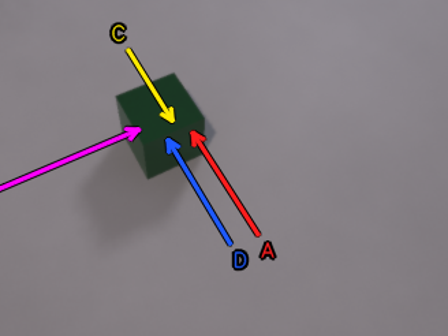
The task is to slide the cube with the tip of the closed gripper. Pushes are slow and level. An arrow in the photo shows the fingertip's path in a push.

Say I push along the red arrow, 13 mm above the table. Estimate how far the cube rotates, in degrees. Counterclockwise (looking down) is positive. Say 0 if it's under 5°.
20
